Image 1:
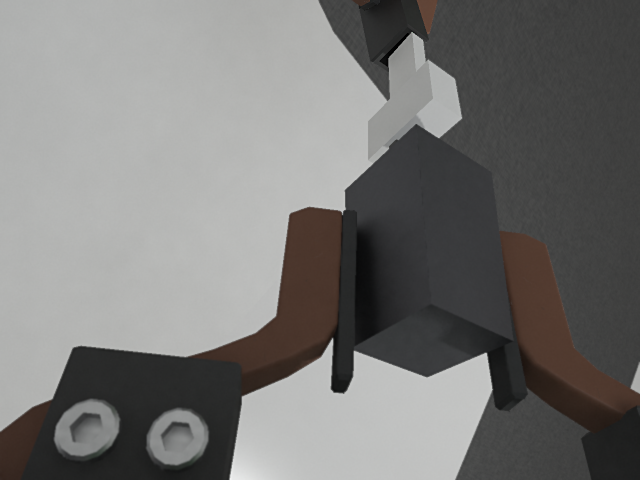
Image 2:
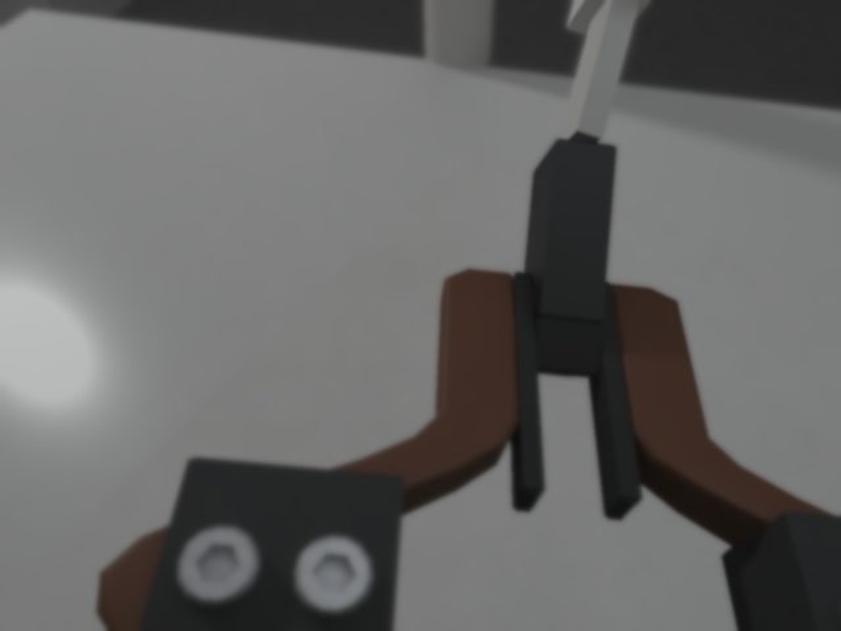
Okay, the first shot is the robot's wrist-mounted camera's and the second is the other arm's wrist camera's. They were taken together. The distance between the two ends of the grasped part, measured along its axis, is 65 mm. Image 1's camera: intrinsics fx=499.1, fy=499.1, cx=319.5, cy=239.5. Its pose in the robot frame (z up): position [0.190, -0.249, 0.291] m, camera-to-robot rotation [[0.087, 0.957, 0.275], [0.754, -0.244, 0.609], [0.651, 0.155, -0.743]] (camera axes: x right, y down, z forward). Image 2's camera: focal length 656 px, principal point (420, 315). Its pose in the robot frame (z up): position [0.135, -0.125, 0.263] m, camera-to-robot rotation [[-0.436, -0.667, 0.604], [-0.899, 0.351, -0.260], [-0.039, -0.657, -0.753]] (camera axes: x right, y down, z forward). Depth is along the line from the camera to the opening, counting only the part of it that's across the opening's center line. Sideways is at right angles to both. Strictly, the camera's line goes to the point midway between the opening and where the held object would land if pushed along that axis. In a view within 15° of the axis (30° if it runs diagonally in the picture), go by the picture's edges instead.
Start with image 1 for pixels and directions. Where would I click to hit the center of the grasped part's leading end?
(405, 48)
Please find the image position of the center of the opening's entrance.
(399, 51)
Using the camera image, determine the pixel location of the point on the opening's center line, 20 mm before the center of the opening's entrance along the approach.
(417, 121)
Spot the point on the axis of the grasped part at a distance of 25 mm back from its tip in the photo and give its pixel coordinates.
(411, 129)
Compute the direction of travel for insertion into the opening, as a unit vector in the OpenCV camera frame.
[-0.08, -0.84, 0.53]
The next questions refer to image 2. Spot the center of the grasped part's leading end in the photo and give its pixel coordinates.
(577, 145)
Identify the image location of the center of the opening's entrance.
(572, 156)
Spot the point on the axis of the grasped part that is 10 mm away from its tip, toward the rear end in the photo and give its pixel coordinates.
(600, 60)
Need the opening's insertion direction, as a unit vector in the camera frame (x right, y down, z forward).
[-0.11, 0.99, -0.09]
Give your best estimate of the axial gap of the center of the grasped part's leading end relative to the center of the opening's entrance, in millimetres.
0.8
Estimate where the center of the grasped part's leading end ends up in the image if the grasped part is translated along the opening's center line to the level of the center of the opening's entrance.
(577, 152)
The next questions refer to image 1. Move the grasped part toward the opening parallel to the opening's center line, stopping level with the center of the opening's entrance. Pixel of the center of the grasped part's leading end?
(404, 46)
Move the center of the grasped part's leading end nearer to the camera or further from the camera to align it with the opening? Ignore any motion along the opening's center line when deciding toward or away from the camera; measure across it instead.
further
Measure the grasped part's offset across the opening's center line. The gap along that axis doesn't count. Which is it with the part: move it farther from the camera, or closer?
Move it farther from the camera, 0.9 mm.
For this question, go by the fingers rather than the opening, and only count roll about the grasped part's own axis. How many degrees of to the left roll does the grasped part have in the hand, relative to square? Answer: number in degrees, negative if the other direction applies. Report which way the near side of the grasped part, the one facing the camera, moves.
-27
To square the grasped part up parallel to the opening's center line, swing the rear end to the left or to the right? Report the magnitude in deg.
6° right
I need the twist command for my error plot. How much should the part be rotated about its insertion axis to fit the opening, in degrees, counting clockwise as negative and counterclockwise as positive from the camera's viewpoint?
-4°
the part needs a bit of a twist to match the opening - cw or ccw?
cw
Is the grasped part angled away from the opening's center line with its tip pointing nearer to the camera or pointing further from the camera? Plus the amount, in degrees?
8° further
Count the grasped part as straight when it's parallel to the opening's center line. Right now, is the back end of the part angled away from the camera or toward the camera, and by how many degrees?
Toward the camera, 8 degrees
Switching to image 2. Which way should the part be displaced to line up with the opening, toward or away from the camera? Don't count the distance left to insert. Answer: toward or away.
away
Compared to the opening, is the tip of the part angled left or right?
Left.
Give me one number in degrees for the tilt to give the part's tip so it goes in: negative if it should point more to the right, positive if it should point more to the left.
-10°
